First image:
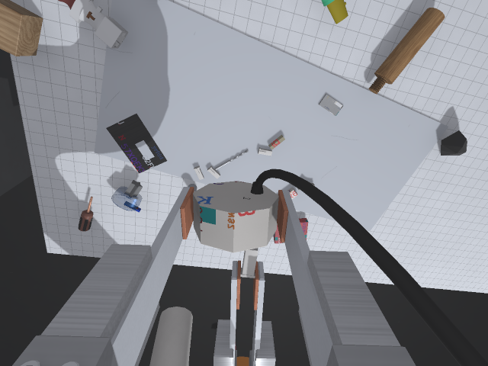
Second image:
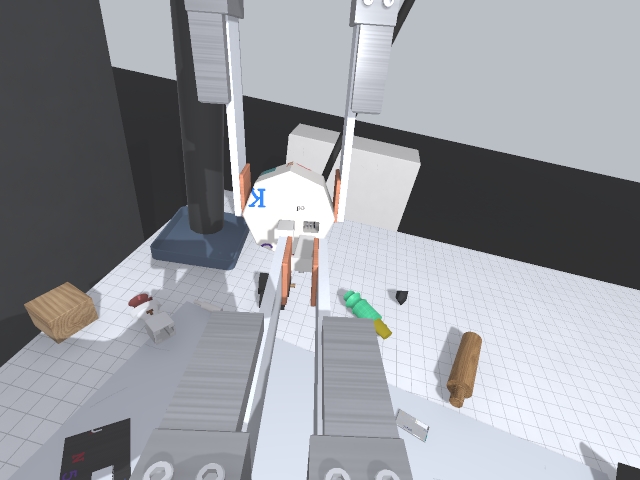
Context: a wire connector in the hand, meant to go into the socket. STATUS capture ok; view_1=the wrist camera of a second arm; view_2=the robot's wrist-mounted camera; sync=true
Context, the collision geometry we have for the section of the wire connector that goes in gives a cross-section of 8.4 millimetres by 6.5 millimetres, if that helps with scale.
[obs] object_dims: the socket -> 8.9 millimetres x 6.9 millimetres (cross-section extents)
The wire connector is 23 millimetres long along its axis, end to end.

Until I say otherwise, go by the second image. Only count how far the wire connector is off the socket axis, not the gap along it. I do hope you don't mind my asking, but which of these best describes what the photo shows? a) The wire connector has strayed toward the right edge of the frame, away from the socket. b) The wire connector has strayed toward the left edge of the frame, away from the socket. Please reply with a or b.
b
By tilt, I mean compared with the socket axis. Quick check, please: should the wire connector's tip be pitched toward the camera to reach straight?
No
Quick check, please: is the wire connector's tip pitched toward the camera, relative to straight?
Yes
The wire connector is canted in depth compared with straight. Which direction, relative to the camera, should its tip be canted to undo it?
Away from the camera
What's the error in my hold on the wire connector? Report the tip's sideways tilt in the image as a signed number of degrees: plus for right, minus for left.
4.7°
